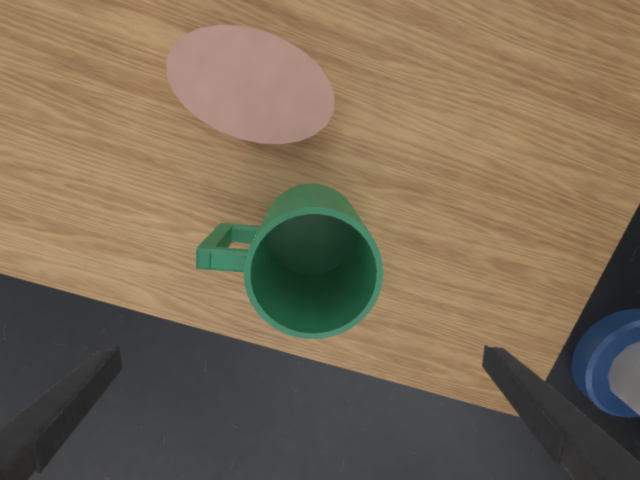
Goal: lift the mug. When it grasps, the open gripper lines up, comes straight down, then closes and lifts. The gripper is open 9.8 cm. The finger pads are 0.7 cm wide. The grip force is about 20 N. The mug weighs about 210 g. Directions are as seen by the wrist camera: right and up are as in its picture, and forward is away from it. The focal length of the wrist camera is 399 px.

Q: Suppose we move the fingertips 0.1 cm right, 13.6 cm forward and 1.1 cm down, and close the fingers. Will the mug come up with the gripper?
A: No.

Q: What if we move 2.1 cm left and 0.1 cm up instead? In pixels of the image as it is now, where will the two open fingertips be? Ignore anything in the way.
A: [43, 355] and [408, 353]

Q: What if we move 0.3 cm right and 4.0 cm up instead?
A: [133, 207] and [494, 209]

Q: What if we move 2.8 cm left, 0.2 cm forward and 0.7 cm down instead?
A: [23, 381] and [381, 378]

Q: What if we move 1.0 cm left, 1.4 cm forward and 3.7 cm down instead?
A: [111, 467] and [433, 461]

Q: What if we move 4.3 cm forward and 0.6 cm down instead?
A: [178, 339] and [437, 338]

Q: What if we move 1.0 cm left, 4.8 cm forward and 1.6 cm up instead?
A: [156, 279] and [407, 279]

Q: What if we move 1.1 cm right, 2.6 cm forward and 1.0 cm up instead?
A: [192, 304] and [484, 304]
